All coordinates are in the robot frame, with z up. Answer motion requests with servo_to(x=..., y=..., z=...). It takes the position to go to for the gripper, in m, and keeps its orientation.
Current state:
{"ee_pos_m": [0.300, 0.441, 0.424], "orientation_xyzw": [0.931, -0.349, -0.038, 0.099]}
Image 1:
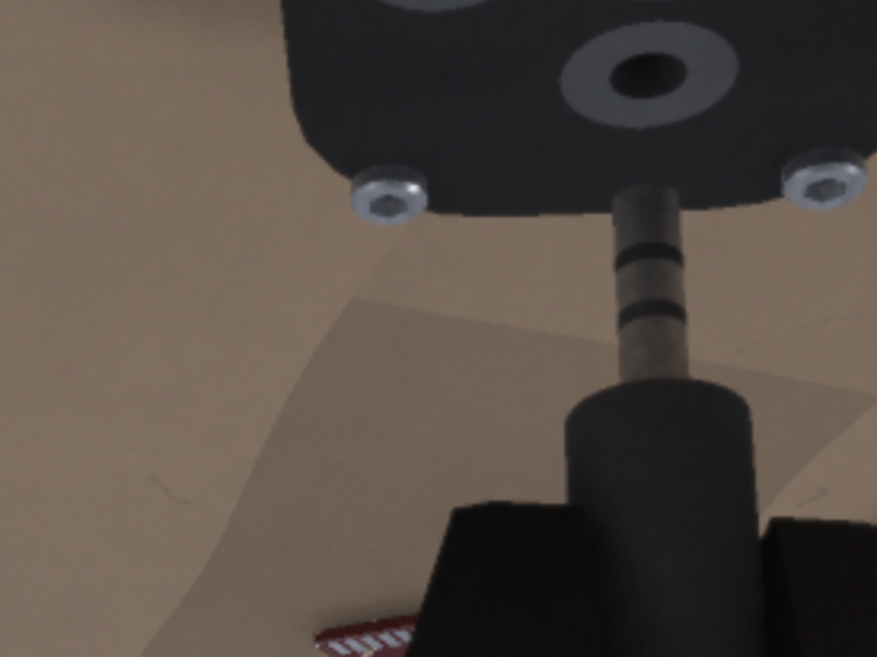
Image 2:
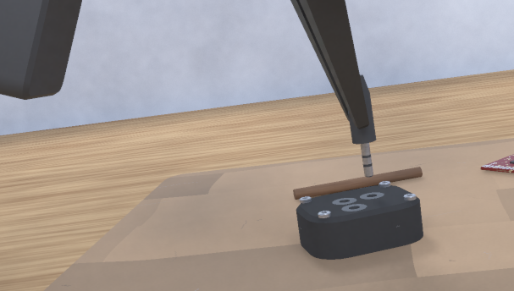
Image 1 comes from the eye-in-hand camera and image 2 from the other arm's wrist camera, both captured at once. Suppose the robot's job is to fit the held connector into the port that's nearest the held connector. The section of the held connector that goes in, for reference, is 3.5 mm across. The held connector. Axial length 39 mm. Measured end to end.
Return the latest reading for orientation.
[0.931, -0.349, -0.038, 0.099]
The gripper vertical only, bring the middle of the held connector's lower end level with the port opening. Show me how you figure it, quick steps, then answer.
Now at [0.300, 0.441, 0.424]
Move by [0.000, 0.000, -0.008]
x: 0.300 + 0.000 = 0.300
y: 0.441 + 0.000 = 0.441
z: 0.424 - 0.008 = 0.416
Answer: servo_to(x=0.300, y=0.441, z=0.416)
